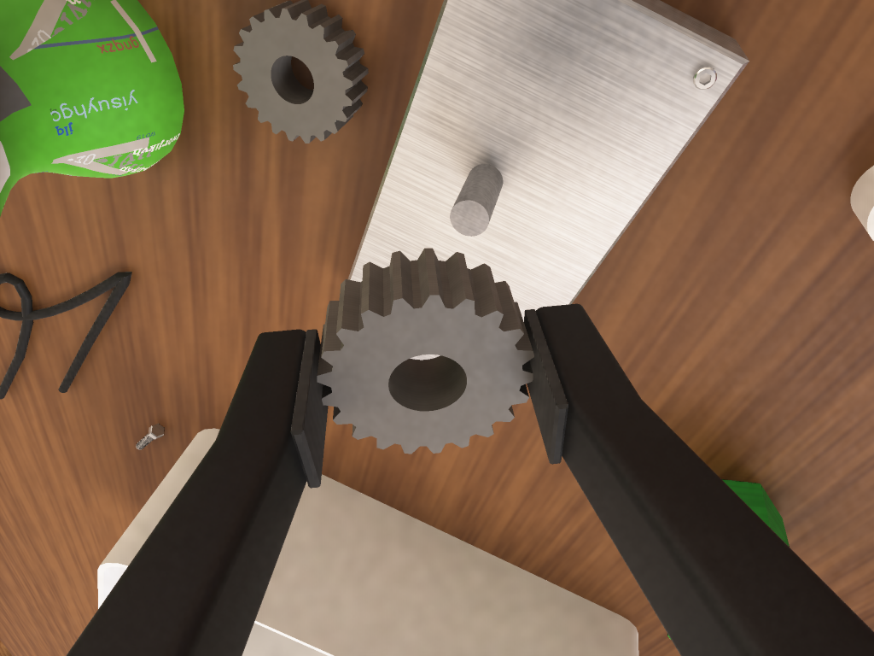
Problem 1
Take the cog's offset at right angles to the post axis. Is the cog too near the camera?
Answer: Yes
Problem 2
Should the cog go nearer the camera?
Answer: No
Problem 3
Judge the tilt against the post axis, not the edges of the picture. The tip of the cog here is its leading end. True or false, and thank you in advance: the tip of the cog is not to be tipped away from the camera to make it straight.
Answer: True
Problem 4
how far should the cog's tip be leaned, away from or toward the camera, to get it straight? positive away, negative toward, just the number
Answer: -6°
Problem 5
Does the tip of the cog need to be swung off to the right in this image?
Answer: Yes.
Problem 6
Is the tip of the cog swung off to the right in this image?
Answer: No.
